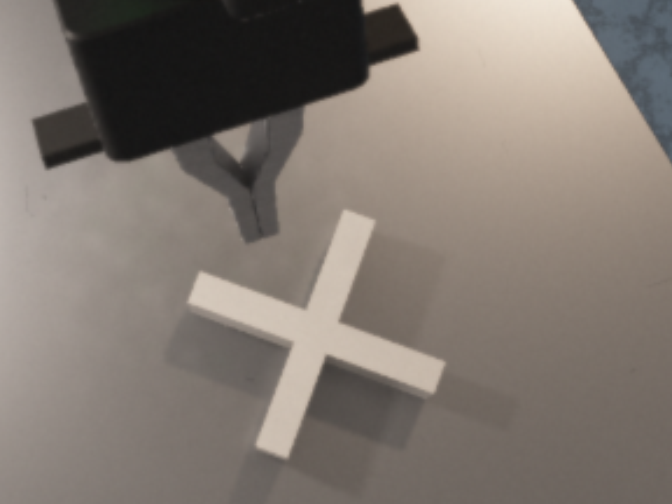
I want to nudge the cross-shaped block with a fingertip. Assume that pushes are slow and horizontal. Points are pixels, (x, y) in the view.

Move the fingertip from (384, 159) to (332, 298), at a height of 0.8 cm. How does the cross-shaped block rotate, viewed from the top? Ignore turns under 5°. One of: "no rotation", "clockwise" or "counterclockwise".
no rotation
